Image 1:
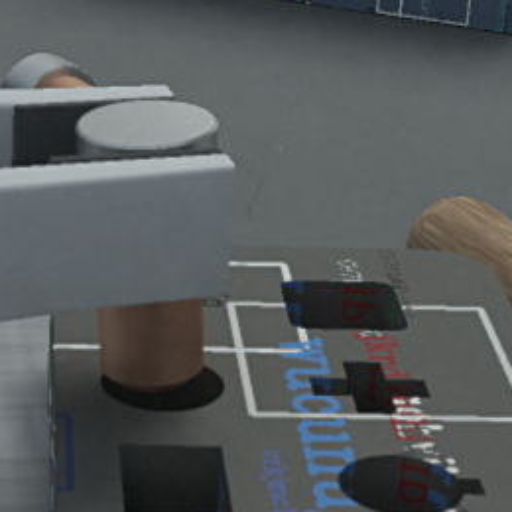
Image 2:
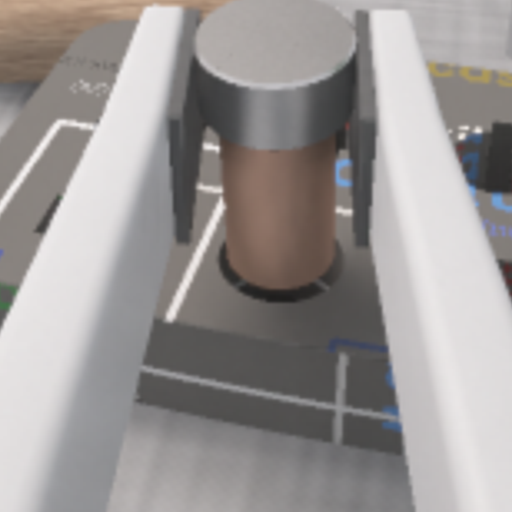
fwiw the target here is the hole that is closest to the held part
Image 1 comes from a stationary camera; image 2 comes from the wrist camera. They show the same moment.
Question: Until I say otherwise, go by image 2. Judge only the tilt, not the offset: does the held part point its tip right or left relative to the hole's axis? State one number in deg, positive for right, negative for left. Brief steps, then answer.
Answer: Tip at (281, 257)
30 mm back along its center line: (276, 115)
If it were straight, that would be at (282, 107)
The difference has a component of 5.3 px left
At about 6.88 px/mm, that's 5.3 / 6.88 = 0.8 mm
Its top leans asin(0.8 / 30) = 2° that way, so its tip points right
Answer: 2

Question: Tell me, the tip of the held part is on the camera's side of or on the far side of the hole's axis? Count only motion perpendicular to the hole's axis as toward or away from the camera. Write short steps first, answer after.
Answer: Image 2: tip at (281, 257), hole at (281, 258)
Image 1: tip at (151, 373), hole at (162, 383)
Let g be the gap along the axis, d the offset away from image 2's camera, and s the offset to the right in image 2
s ≈ 0.0 mm
In image 2 it looks 0.1 mm out along the axis: 0.73 g + 0.68 d = 0.1
In image 1 it looks -1.9 mm across the axis (right is positive): 0.95 d + 0.32 s = -1.9
Solving: g = 2.0 mm, d = -2.0 mm
Answer: Camera's side

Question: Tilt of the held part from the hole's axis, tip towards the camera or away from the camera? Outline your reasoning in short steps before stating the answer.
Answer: If it were straight, the held part would be seen about 47° from end-on
It's seen about 43° from end-on
Its top leans 47 - 43 = 4° towards the camera, so its tip points away from the camera
Answer: Away
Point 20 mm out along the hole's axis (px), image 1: (168, 273)
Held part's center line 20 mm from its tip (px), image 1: (149, 263)
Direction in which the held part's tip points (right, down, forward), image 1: [0.04, 0.90, 0.44]
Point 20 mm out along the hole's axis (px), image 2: (282, 163)
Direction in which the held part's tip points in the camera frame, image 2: [0.01, 0.82, 0.58]
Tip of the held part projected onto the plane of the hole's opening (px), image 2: (281, 266)
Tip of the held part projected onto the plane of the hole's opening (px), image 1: (151, 384)
